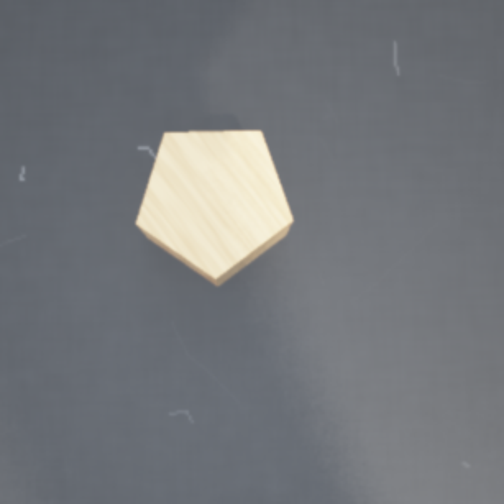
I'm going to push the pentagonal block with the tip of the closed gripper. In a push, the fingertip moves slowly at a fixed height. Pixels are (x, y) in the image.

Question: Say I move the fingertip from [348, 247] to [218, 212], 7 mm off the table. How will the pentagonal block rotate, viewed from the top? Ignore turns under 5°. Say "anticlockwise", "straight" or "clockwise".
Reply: straight
